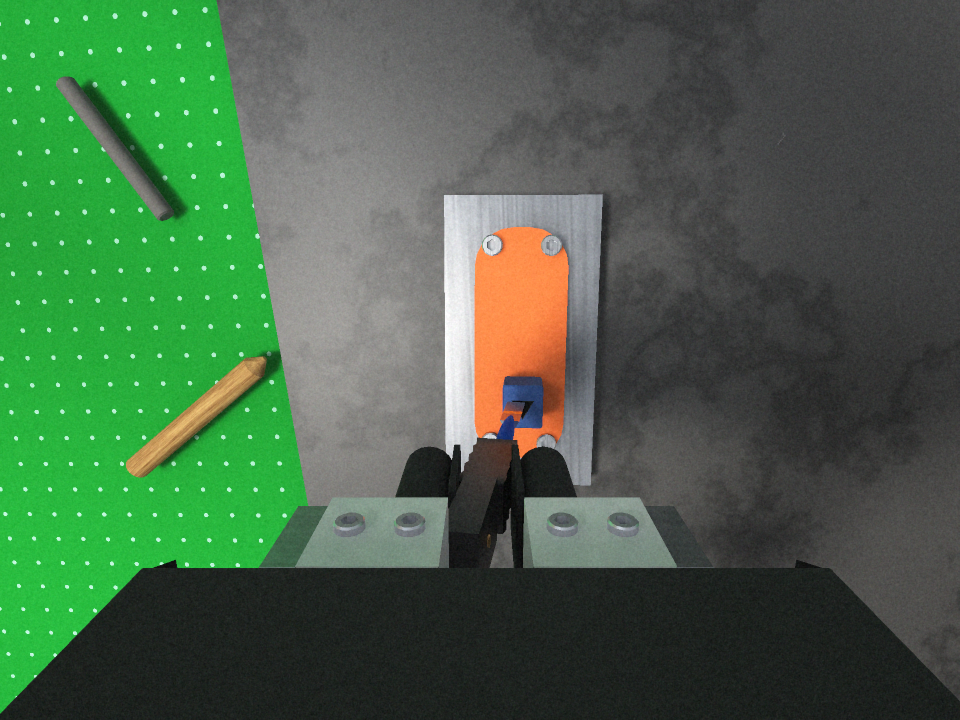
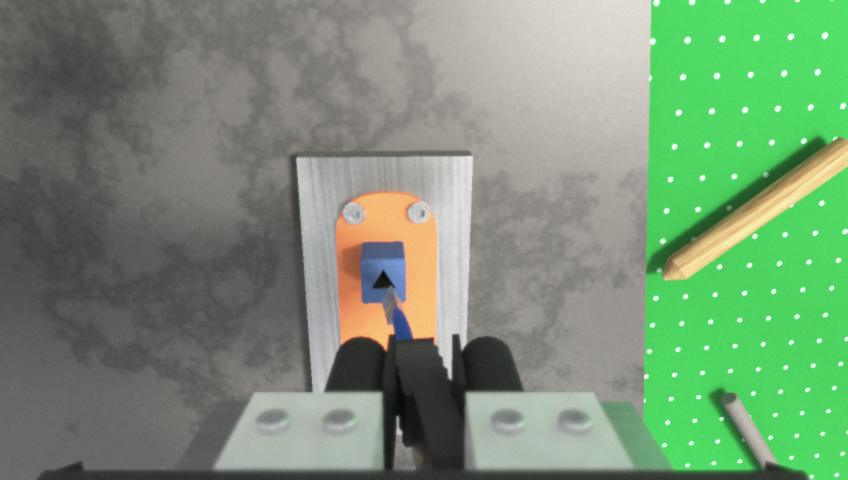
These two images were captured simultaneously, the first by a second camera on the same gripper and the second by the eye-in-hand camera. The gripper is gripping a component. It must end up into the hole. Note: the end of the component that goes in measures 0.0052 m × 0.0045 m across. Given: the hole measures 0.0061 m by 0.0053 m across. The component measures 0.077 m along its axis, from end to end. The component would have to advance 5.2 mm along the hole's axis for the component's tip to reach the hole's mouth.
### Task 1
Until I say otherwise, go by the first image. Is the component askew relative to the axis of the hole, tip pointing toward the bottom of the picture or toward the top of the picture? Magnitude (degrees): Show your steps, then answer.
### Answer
Tip at (516, 406)
50 mm back along its center line: (488, 487)
If it were straight, that would be at (512, 471)
The difference has a component of 17.8 px toward the bottom of the picture
At about 4.78 px/mm, that's 17.8 / 4.78 = 3.7 mm
Its back end leans asin(3.7 / 50) = 4° that way, so its tip points toward the top of the picture
Answer: up, 4 deg

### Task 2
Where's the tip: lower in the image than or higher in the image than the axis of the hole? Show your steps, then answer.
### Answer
Tip at (516, 406), hole at (522, 407)
Gap along the axis ≈ 5.2 mm
Pushed straight in, it lands at (516, 402)
Its miss has a component of 4.8 px toward the top of the picture
Scale that way ≈ 3.25 px/mm
Offset = 4.8 / 3.25 = 1.5 mm
Answer: higher

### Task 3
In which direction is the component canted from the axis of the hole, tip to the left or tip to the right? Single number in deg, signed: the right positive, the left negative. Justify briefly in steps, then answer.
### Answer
Tip at (516, 406)
50 mm back along its center line: (488, 487)
If it were straight, that would be at (512, 471)
The difference has a component of 24.6 px to the left
At about 5.03 px/mm, that's 24.6 / 5.03 = 4.9 mm
Its back end leans asin(4.9 / 50) = 6° that way, so its tip points to the right
Answer: 6

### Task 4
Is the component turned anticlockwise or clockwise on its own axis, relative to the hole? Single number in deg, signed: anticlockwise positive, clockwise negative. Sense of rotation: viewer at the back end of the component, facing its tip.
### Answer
0
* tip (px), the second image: (390, 295)
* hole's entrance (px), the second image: (383, 282)
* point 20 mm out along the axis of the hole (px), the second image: (384, 316)
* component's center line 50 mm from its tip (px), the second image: (421, 394)
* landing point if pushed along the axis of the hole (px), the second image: (390, 286)

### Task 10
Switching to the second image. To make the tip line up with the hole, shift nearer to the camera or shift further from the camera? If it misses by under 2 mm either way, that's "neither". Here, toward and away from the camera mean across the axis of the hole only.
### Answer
neither

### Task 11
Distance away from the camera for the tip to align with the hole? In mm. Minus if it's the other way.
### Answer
-1.5
